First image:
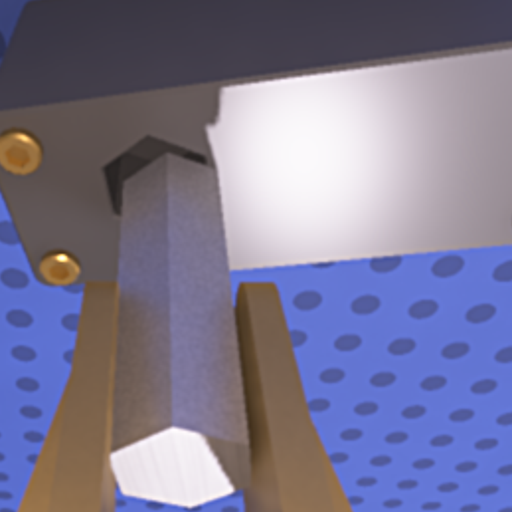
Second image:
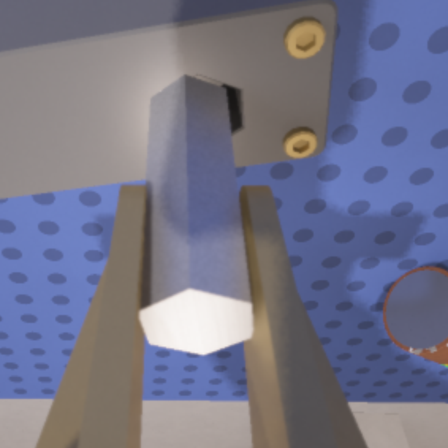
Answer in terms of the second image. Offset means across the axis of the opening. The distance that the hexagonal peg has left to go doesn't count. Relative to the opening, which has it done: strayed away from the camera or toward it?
toward

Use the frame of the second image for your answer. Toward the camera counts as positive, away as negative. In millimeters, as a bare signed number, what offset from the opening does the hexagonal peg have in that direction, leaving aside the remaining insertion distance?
1.6

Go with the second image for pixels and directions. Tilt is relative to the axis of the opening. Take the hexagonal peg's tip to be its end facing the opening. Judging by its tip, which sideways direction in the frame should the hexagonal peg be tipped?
Left

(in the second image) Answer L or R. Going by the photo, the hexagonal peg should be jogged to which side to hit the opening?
R

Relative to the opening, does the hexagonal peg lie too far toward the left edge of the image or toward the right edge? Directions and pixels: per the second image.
It lies too far toward the left edge.

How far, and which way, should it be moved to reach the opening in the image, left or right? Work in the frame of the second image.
2.2 mm right
